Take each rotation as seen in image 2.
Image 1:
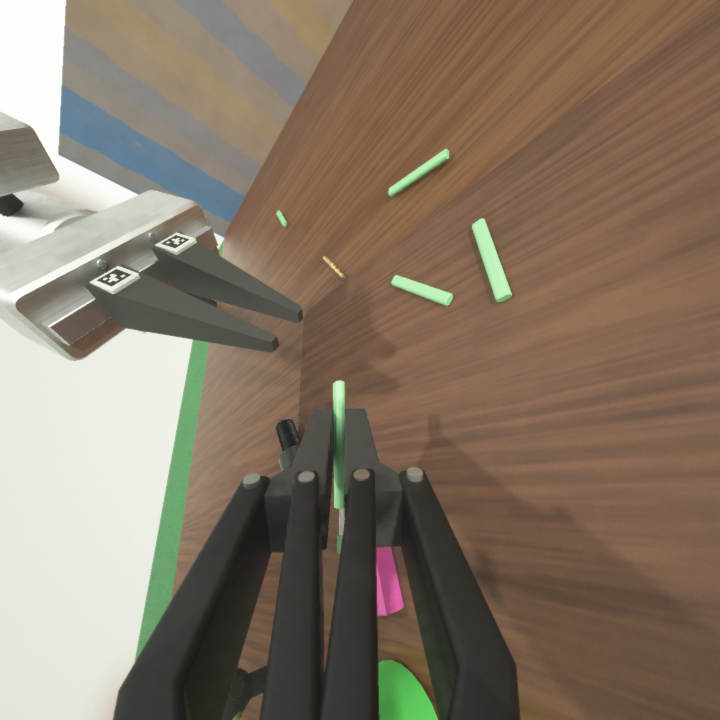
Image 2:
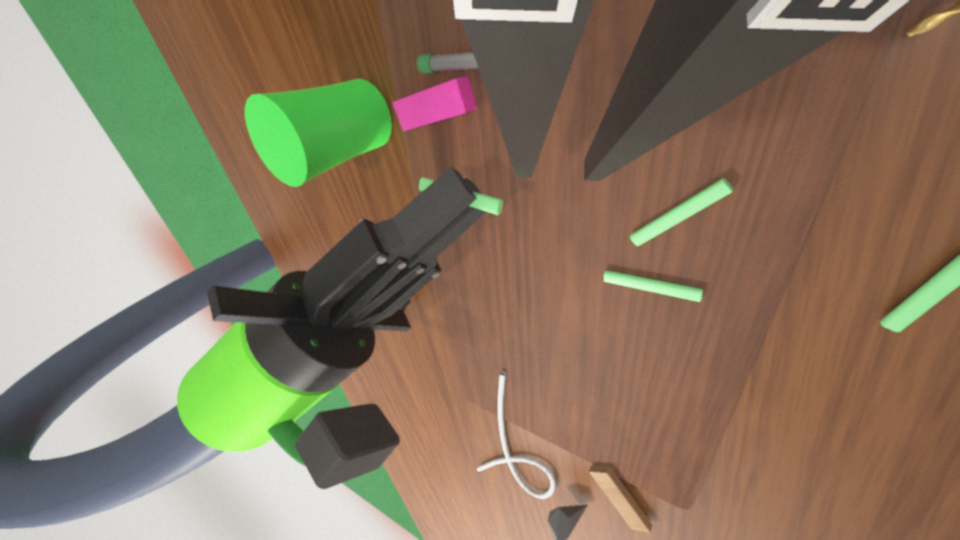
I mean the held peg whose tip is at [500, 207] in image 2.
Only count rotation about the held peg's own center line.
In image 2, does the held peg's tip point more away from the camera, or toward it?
Toward
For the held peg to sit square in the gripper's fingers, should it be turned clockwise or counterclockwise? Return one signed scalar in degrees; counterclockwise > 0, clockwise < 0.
-18
